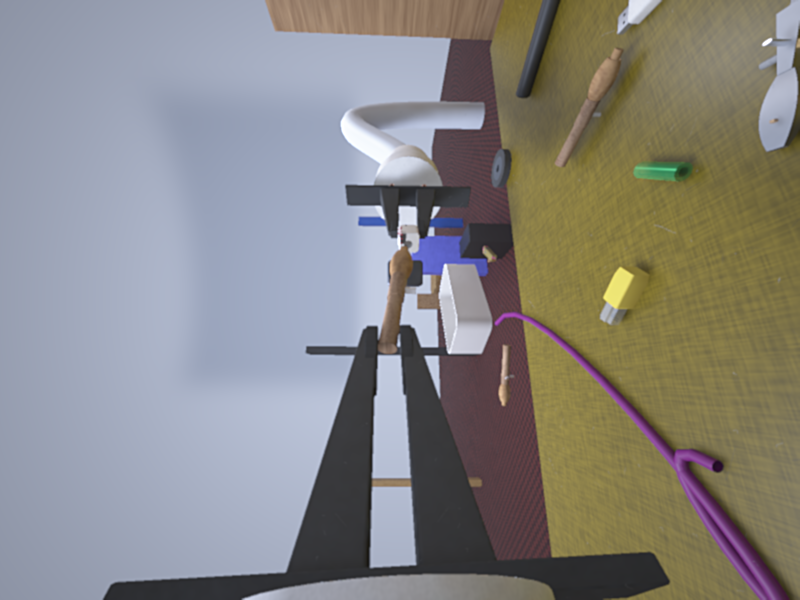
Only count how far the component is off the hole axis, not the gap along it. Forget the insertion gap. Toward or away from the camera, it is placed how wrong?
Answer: Too much toward the camera

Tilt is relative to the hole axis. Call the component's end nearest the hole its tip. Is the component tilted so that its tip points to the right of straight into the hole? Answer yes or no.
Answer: yes

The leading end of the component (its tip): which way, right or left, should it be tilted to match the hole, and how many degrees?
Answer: Left, 10°

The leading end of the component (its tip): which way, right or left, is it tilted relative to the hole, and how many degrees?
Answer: Right, 10°

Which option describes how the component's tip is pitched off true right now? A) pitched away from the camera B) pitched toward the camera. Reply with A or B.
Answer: B

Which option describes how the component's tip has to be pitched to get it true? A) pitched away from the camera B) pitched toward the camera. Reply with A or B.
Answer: A

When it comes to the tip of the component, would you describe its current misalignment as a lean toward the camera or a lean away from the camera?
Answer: Toward

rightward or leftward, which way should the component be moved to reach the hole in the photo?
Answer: rightward

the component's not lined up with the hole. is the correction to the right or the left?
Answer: to the right

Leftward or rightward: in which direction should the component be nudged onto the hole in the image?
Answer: Rightward
